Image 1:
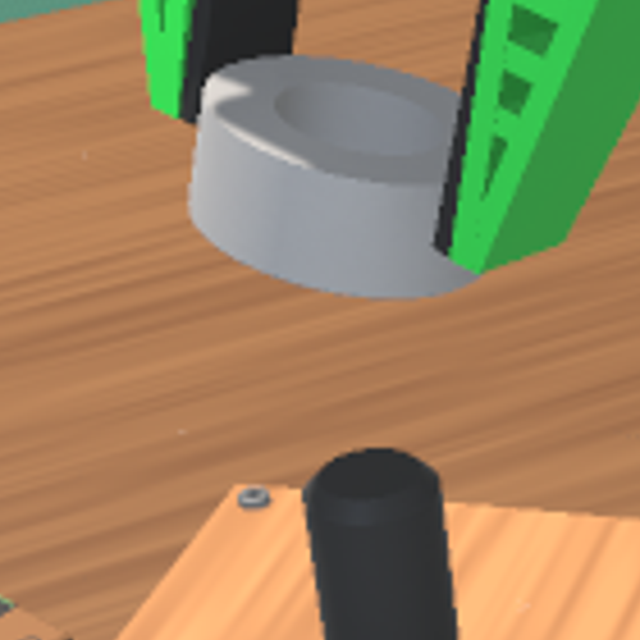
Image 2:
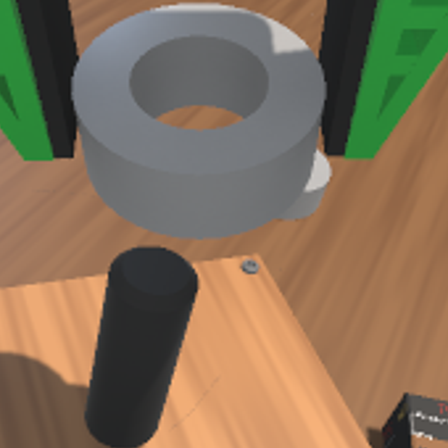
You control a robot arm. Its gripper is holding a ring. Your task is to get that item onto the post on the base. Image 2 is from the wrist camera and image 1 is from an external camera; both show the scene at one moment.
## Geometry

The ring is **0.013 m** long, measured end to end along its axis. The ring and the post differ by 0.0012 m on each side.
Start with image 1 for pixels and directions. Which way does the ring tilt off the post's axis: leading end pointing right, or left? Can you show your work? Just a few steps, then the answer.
Leading end at (341, 230)
10 mm back along its center line: (356, 142)
If it were straight, that would be at (329, 141)
The difference has a component of 26.5 px right
At about 9.71 px/mm, that's 26.5 / 9.71 = 2.7 mm
Its tail end leans asin(2.7 / 10) = 16° that way, so its leading end points left
Answer: Left
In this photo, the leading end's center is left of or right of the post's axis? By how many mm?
0.6 mm right
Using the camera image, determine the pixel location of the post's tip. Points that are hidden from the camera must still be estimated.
(369, 473)
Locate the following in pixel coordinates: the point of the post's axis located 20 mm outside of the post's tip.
(347, 309)
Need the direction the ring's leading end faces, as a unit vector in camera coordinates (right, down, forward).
[-0.22, 0.82, 0.53]
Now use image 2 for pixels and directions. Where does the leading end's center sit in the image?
(200, 149)
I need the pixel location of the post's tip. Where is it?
(156, 269)
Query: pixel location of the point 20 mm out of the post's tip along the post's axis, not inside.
(177, 177)
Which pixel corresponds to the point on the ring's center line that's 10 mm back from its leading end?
(199, 95)
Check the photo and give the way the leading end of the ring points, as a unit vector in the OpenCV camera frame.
[-0.03, 0.60, 0.80]
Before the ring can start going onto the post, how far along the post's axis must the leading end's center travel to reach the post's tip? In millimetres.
27.7 mm
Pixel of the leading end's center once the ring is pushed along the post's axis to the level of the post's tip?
(167, 282)
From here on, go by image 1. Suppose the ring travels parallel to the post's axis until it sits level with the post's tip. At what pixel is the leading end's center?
(372, 458)
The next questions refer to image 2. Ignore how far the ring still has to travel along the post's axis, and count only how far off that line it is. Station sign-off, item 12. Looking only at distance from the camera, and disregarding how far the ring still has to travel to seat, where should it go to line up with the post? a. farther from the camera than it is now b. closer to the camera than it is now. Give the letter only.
a
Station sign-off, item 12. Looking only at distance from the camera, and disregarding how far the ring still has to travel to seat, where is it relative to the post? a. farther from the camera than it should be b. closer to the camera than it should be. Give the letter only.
b
